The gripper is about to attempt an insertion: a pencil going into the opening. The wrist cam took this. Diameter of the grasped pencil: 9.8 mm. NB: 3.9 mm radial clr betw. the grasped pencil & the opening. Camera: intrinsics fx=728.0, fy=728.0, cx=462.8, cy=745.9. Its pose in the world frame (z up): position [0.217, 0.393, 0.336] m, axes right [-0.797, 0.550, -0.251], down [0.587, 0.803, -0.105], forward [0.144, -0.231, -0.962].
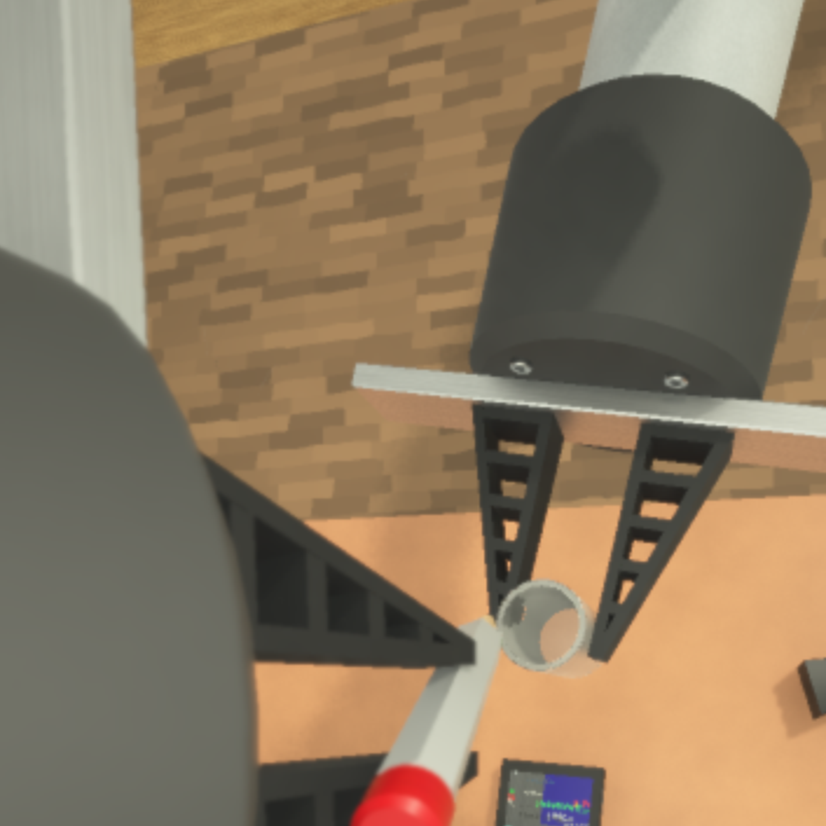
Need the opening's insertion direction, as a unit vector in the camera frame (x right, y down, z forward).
[0.30, -0.06, 0.95]
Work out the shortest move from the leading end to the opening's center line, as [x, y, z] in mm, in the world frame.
[-5.8, 5.5, 0.3]
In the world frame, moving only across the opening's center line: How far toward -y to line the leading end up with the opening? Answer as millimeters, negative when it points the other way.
-5.5
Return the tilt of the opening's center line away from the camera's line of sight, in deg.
13°
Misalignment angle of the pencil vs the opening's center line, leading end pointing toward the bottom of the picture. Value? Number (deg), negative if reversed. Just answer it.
-21
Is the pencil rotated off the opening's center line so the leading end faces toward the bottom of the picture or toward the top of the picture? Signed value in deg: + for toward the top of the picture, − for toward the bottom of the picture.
21
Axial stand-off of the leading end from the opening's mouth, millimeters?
Unclear when looking along the axis: probably 2 to 20 mm. A look from the side would settle it.
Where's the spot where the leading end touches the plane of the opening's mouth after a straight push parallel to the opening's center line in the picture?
(505, 622)
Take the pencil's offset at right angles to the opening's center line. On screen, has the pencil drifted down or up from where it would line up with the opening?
Up
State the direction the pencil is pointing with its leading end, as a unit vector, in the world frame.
[-0.23, -0.47, -0.86]
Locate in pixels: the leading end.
(489, 616)
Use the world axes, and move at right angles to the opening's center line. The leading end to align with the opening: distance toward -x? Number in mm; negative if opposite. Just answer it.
5.8
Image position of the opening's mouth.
(539, 625)
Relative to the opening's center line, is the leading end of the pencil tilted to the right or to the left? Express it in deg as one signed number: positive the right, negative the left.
-8
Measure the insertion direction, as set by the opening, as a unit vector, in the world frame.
[-0.14, -0.10, -0.99]
